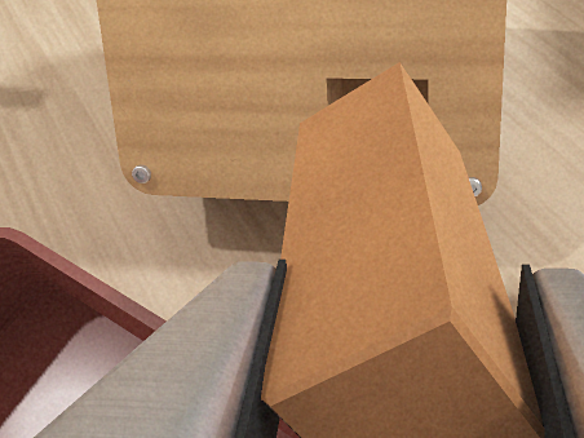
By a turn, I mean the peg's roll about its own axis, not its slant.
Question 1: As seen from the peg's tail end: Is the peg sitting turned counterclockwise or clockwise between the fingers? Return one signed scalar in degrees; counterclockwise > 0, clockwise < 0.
31

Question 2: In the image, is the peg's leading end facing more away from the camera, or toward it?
Away

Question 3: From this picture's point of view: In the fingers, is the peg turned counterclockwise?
Yes

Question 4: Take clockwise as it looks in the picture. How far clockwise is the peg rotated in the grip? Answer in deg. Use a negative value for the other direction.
-31

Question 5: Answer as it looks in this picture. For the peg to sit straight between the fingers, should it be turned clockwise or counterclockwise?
Clockwise
